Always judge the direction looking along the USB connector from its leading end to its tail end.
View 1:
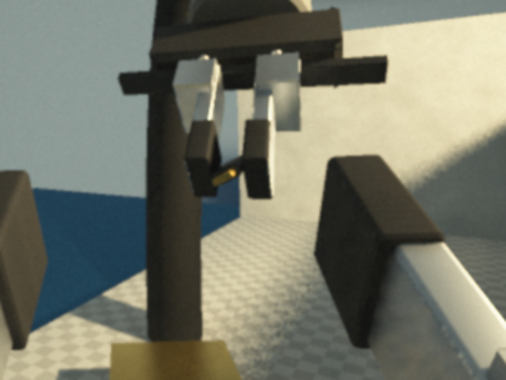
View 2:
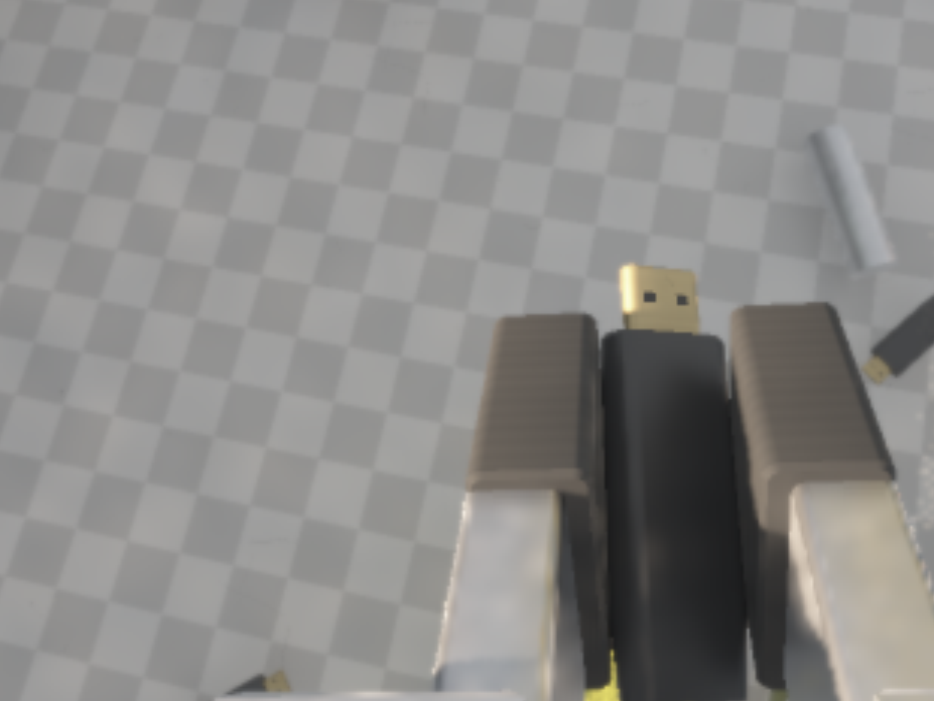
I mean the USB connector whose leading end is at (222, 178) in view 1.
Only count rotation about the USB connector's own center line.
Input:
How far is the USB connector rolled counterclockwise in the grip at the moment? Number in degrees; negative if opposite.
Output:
27.3
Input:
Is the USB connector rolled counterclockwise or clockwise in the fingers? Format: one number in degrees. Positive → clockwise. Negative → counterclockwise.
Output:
-27.3
